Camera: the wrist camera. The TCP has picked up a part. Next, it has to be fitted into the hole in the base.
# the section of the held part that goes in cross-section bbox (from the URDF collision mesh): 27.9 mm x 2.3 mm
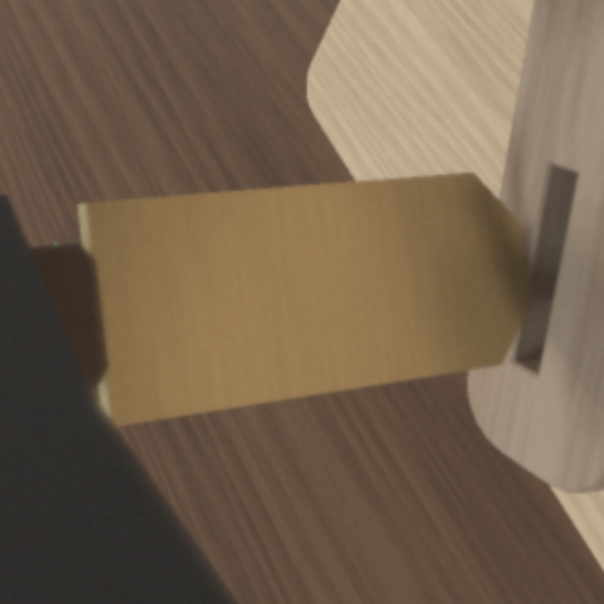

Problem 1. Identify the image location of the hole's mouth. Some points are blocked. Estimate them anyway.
[542, 271]
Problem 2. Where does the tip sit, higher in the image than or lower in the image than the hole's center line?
higher
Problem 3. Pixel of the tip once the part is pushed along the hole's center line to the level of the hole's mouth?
[525, 263]
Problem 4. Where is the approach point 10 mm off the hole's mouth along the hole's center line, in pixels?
[484, 275]
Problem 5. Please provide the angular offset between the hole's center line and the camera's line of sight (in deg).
48
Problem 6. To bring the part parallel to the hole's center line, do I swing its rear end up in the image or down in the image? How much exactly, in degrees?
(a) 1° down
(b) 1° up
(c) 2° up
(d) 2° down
c
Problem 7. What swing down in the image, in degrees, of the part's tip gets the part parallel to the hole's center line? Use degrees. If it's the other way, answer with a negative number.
+2
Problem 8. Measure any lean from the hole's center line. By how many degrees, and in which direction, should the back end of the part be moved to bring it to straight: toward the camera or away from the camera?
5°, away from the camera
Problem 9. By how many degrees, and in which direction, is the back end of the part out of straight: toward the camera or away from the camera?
5°, toward the camera
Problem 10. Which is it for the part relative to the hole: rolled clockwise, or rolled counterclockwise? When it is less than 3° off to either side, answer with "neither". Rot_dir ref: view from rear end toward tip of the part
counterclockwise
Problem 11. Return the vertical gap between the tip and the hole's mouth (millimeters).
0
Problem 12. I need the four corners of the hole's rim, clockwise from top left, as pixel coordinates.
[549, 163], [576, 172], [536, 375], [511, 361]
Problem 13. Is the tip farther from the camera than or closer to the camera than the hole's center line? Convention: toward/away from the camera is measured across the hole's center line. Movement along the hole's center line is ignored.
farther
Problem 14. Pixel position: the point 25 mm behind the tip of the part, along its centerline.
[387, 279]
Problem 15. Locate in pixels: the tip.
[523, 263]
